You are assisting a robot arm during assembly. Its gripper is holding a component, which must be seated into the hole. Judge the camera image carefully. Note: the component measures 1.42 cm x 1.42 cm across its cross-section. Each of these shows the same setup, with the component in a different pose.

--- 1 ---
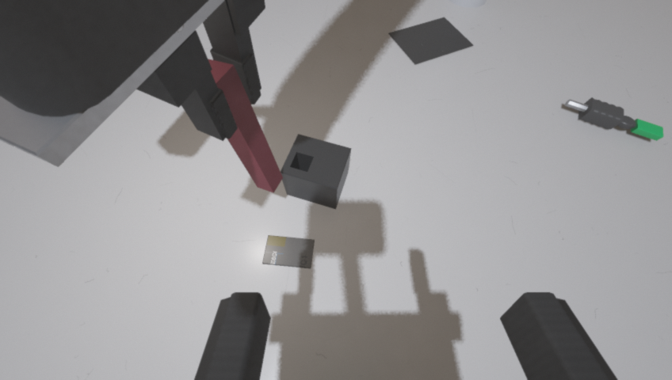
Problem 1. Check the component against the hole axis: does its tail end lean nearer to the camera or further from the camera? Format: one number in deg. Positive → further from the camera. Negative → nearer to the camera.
6
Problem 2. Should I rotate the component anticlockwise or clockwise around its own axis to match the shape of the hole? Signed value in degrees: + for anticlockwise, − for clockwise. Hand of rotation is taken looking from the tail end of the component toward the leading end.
6
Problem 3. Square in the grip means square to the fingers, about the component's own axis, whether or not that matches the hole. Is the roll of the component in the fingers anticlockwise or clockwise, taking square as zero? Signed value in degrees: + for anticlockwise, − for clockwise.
0
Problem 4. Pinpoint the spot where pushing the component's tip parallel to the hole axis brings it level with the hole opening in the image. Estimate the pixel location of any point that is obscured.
(270, 183)
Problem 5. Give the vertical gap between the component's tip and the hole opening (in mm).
1

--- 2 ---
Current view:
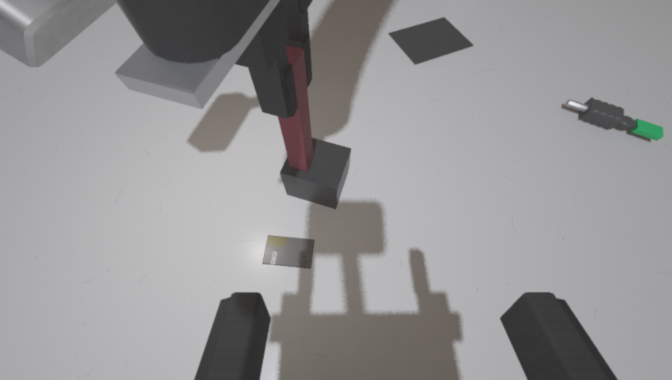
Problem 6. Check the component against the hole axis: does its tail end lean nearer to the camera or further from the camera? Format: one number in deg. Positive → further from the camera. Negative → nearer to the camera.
0
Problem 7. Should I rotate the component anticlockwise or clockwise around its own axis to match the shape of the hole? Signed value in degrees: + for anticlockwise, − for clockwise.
0
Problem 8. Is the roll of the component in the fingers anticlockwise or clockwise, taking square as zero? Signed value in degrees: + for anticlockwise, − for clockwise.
0
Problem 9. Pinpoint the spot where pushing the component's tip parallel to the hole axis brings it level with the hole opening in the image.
(301, 161)
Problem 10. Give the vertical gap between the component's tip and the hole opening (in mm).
0

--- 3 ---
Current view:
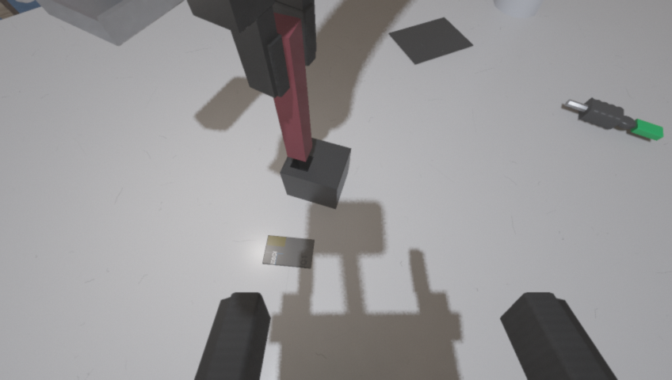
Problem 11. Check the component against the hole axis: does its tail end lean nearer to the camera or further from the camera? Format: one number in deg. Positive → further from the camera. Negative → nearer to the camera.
0
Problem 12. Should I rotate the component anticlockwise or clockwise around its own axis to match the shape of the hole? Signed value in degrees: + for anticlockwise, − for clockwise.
0
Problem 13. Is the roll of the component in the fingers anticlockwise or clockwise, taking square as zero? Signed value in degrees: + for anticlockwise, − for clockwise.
11
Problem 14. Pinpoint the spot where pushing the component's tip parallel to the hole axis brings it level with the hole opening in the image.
(301, 161)
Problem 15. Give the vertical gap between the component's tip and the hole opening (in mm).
14

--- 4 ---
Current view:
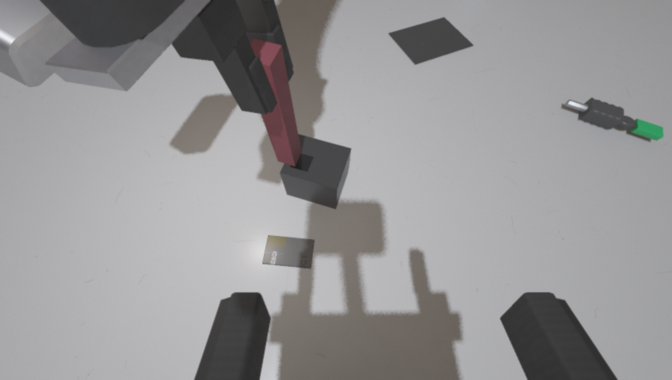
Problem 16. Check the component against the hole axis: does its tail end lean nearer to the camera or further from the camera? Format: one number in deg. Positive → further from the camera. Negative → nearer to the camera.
-2
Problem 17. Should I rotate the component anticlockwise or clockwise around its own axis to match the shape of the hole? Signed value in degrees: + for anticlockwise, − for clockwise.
0
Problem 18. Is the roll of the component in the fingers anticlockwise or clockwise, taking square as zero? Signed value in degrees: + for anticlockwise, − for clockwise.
0
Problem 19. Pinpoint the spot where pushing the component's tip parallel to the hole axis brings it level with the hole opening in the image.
(290, 157)
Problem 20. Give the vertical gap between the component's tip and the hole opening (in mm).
2

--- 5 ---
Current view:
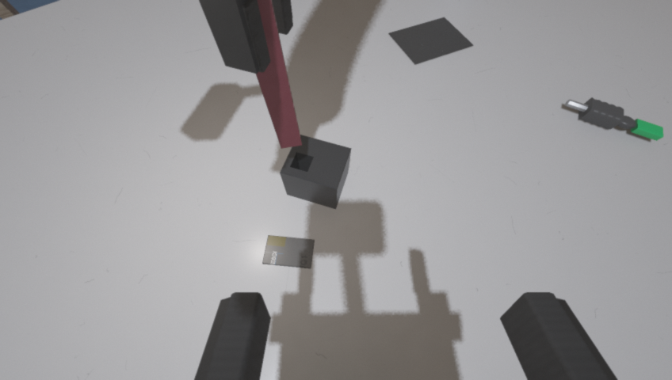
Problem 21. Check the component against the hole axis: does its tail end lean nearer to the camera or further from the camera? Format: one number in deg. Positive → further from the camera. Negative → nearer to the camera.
1
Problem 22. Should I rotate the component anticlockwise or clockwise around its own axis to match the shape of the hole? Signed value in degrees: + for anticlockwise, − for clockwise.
-29
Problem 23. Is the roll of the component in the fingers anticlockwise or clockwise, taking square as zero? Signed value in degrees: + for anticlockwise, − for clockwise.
29
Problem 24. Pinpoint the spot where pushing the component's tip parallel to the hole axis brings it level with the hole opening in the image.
(294, 160)
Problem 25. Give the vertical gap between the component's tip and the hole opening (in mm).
28

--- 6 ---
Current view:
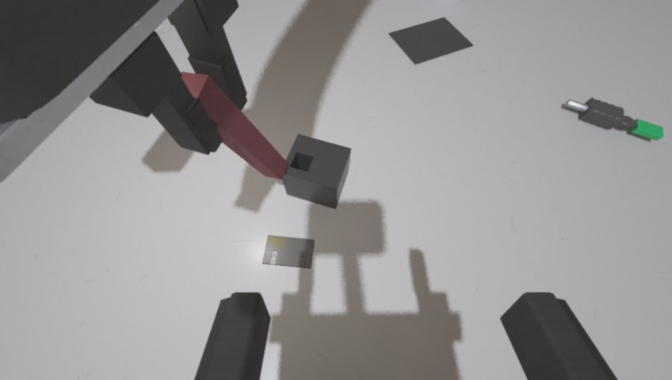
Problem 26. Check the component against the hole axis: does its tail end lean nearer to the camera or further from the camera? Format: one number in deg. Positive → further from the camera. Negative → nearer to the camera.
-5
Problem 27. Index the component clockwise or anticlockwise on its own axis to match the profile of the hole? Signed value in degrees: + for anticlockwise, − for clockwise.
0
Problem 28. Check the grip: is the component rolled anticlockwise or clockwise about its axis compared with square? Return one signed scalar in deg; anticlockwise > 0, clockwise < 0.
-1
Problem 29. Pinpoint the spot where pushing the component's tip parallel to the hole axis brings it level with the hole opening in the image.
(277, 172)
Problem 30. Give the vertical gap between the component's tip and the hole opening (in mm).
5

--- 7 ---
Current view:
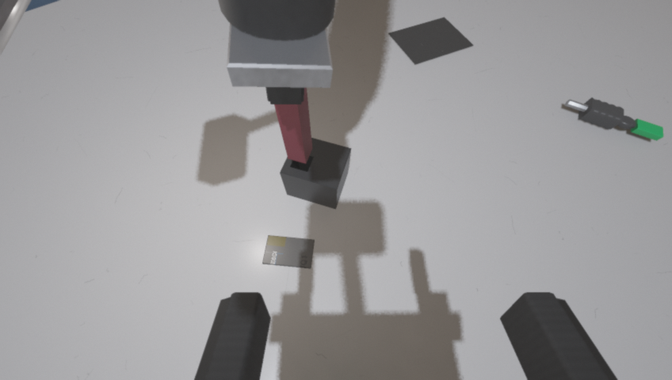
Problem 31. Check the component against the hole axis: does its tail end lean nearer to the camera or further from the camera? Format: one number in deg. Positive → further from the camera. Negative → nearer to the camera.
0
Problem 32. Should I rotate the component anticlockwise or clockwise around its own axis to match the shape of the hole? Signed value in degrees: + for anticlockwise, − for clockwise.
0
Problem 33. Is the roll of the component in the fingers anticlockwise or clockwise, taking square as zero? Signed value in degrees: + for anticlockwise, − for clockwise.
-24
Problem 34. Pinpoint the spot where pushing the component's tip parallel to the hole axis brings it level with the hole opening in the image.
(301, 161)
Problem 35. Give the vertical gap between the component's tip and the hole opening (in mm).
12

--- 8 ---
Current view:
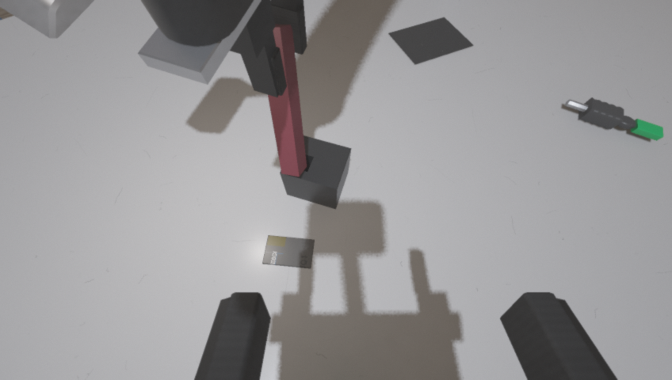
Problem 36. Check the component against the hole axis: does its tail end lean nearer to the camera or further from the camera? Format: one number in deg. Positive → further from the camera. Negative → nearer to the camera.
26
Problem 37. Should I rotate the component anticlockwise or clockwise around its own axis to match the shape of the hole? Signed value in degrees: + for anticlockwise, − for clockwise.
1
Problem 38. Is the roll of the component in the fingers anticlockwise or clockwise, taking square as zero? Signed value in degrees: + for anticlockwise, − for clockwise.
4
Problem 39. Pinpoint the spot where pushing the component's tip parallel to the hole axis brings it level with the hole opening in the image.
(295, 172)
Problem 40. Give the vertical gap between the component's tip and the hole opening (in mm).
4
